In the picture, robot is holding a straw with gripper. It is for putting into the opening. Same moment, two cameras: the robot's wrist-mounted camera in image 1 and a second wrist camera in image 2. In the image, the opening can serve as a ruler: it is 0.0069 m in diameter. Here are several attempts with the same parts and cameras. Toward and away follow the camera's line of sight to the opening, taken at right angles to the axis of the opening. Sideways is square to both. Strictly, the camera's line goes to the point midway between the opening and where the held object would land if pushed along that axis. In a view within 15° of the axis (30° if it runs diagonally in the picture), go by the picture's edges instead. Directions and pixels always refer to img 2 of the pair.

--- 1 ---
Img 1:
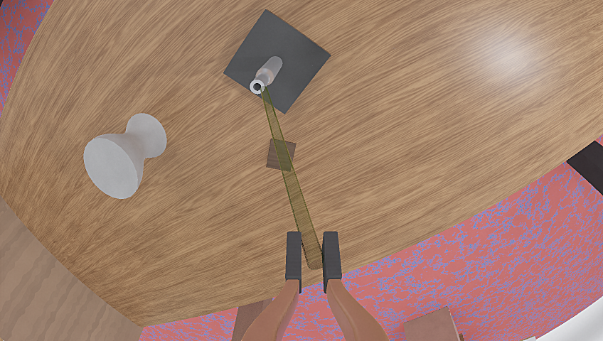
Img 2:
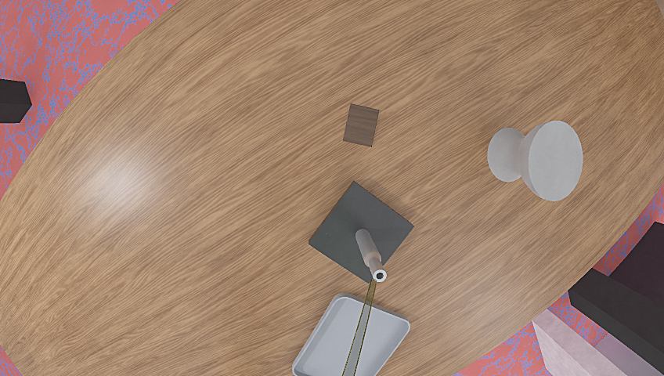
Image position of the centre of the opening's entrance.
(379, 276)
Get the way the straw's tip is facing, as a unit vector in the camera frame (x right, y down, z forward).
[0.21, -0.07, 0.97]

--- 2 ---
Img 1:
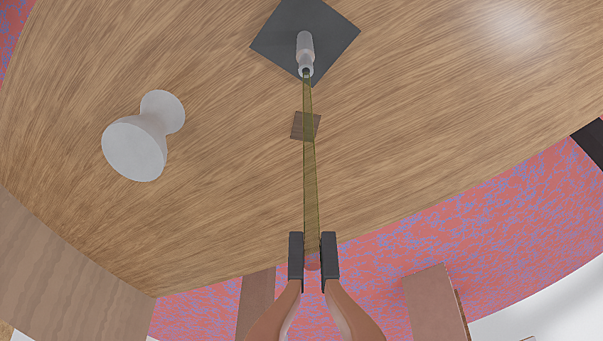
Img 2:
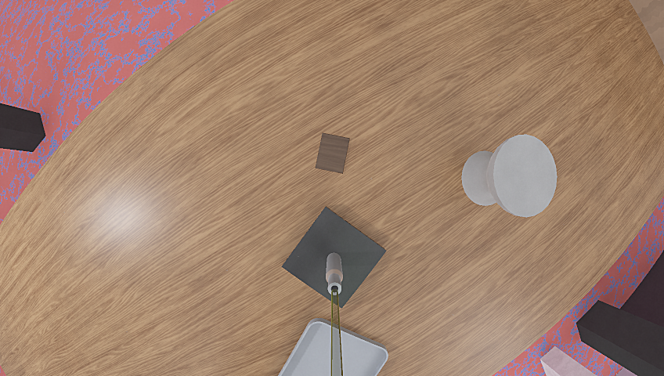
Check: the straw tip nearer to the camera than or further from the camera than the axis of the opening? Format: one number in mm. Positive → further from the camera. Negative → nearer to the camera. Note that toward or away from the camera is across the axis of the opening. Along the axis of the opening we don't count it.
0.0
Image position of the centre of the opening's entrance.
(334, 288)
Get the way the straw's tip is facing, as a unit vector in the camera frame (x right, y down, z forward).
[0.00, 0.00, 1.00]

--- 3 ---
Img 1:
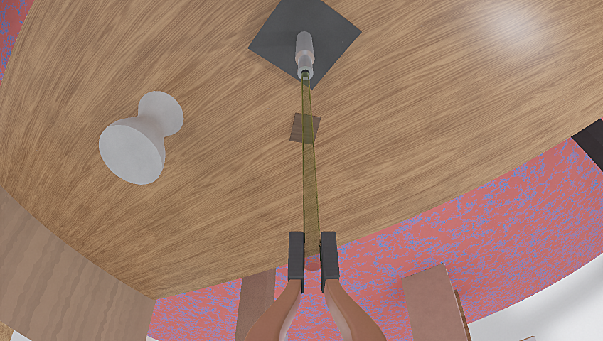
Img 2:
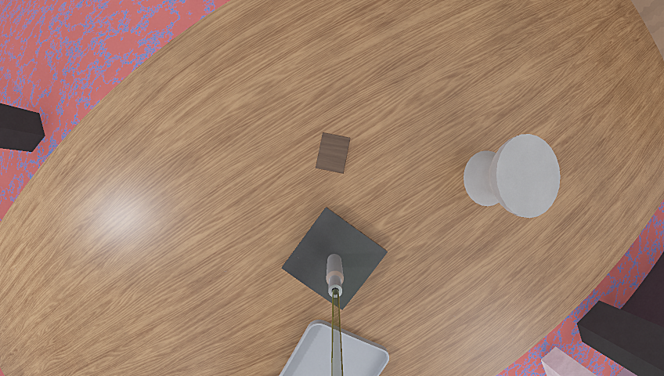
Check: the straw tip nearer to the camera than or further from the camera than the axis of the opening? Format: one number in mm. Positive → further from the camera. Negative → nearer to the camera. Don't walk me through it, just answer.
-0.3
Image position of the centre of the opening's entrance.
(335, 291)
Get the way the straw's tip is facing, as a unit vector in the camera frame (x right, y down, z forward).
[0.00, 0.00, 1.00]

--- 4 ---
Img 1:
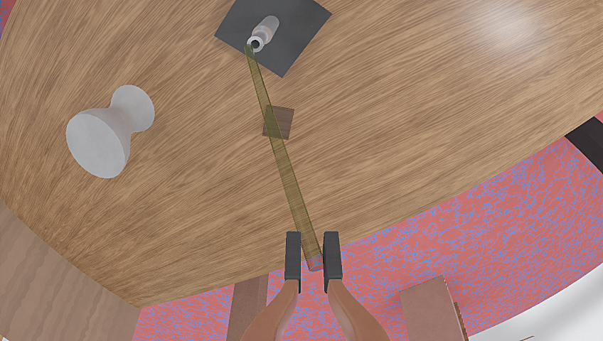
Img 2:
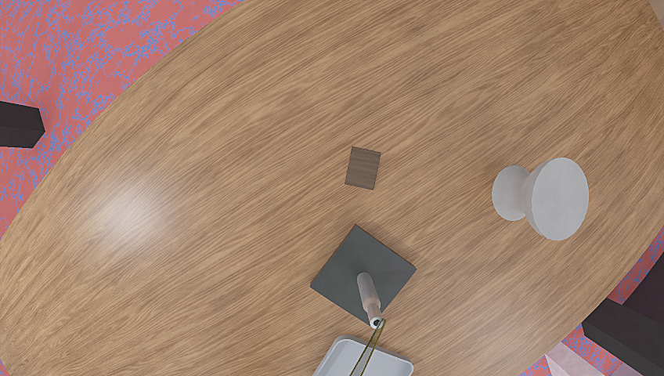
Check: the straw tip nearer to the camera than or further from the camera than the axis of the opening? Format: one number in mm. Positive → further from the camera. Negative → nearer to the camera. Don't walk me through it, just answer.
-0.3
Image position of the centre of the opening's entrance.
(377, 322)
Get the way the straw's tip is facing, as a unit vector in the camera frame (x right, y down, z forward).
[0.27, 0.17, 0.95]

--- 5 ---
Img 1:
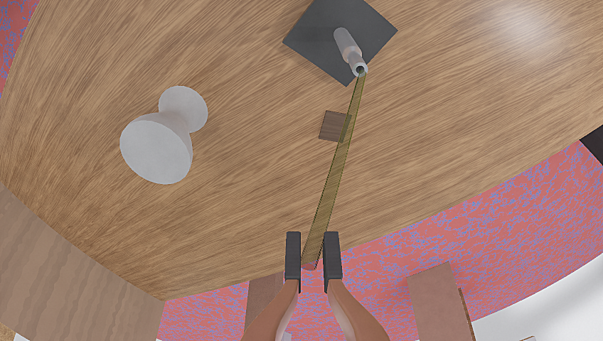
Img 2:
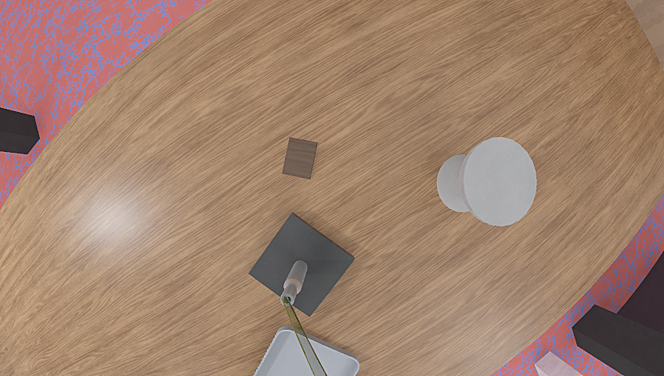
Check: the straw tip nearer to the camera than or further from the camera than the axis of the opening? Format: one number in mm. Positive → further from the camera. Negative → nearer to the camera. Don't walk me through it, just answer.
-1.3
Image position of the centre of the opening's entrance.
(287, 299)
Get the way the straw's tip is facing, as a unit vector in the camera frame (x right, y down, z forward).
[-0.27, 0.03, 0.96]
